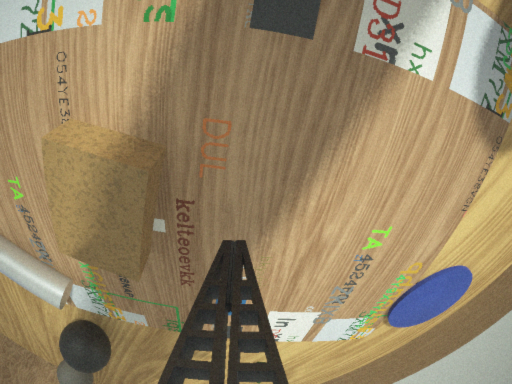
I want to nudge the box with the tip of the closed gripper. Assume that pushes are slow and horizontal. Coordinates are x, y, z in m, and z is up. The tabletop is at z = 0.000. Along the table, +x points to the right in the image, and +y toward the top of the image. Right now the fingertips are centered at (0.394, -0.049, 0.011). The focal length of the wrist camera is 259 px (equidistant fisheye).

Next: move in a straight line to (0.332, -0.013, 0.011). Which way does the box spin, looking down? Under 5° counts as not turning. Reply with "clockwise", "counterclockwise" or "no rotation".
counterclockwise
